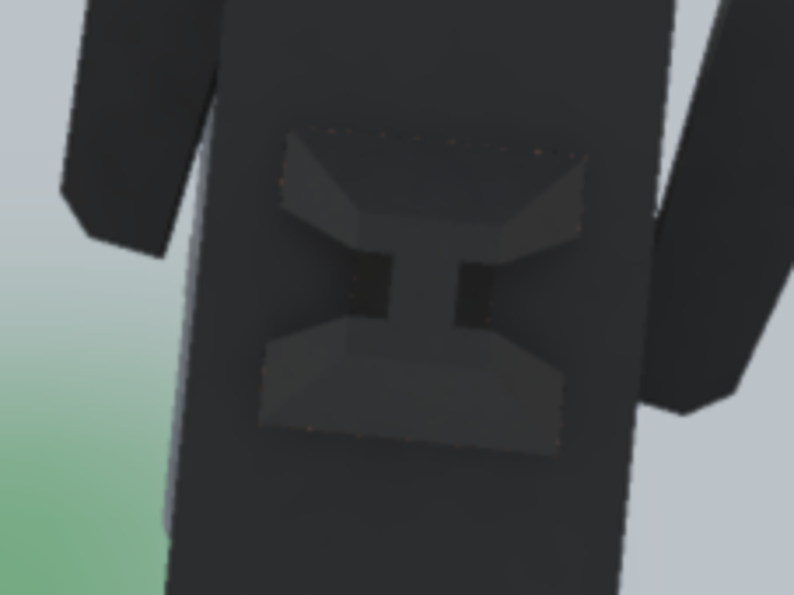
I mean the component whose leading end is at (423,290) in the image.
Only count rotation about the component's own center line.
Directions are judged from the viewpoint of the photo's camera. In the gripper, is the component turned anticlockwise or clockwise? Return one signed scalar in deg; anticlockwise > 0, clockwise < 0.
11

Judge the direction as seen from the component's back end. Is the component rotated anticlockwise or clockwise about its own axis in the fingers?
clockwise

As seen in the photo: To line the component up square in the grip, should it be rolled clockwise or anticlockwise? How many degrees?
clockwise, 11°

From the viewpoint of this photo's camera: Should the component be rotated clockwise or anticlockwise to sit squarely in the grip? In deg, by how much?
clockwise, 11°
